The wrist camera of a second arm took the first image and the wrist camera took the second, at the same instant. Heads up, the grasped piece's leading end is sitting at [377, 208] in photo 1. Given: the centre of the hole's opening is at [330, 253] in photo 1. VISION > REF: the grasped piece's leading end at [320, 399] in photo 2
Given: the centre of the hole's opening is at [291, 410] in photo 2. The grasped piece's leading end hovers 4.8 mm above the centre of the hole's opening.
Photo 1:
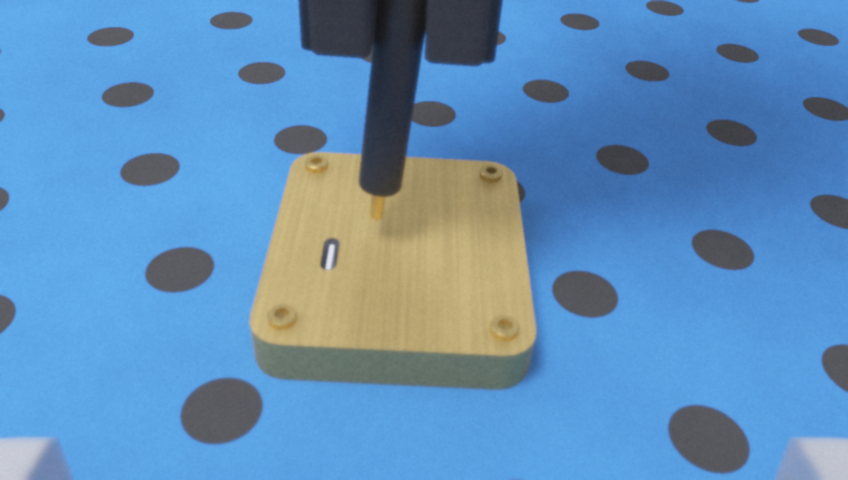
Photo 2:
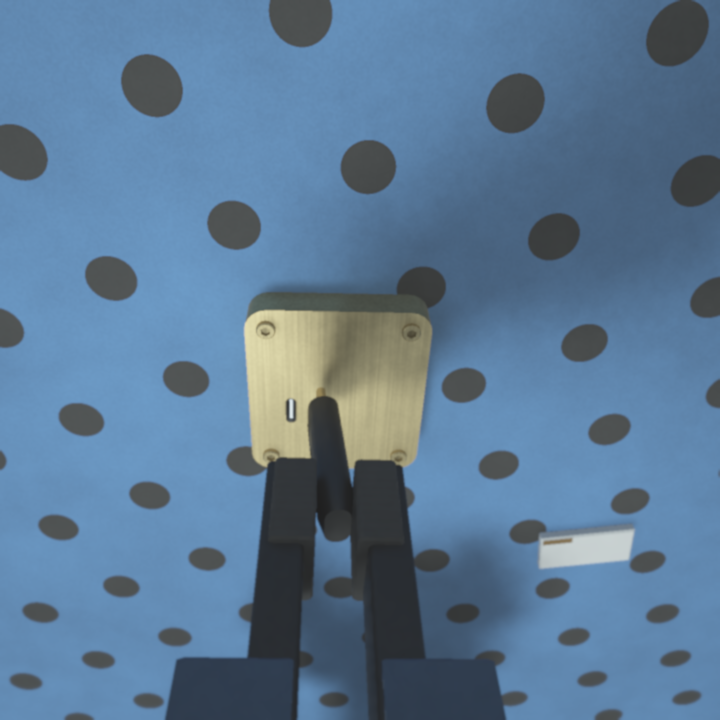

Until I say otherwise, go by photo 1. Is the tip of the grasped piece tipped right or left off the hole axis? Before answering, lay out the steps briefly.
Tip at [377, 208]
30 mm back along its center line: [396, 61]
If it were straight, that would be at [379, 63]
The difference has a component of 17.7 px right
At about 6.12 px/mm, that's 17.7 / 6.12 = 2.9 mm
Its back end leans asin(2.9 / 30) = 6° that way, so its tip points left
Answer: Left
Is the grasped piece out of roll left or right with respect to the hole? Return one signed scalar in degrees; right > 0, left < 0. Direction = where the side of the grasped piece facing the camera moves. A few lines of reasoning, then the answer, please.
Across its tip, its midline runs from [370, 207] to [383, 209]
Matched to the hole, that would run from [370, 207] to [383, 208]
So it's rolled about 2° left
Answer: -2
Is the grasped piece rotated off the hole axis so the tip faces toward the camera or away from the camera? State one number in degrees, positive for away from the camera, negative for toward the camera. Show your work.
Tip at [377, 208]
30 mm back along its center line: [396, 61]
If it were straight, that would be at [379, 63]
The difference has a component of 3.6 px away from the camera
At about 2.93 px/mm, that's 3.6 / 2.93 = 1.2 mm
Its back end leans asin(1.2 / 30) = 2° that way, so its tip points toward the camera
Answer: -2
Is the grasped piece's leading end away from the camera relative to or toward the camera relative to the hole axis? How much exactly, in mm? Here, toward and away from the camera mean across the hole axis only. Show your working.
Photo 1: tip at [377, 208], hole at [330, 253]
Photo 2: tip at [320, 399], hole at [291, 410]
Let g be the gap along the axis, d the offset away from photo 1's camera, and s the offset to the right in photo 1
s ≈ 8.9 mm
In photo 1 it looks 8.2 mm out along the axis: 0.74 g + 0.67 d - 0.03 s = 8.2
In photo 2 it looks -3.5 mm out along the axis: 0.65 g - 0.75 d - 0.13 s = -3.5
Solving: g = 4.8 mm, d = 7.3 mm
Answer: Away, 7.3 mm
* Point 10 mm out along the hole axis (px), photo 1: [328, 211]
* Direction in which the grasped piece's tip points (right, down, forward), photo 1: [-0.15, 0.78, 0.61]
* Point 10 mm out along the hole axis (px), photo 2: [289, 434]
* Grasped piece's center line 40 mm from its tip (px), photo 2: [335, 507]
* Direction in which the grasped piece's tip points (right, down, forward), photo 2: [-0.13, -0.54, 0.83]
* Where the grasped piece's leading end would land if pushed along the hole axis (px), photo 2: [320, 388]
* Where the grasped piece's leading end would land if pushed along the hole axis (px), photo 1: [376, 227]
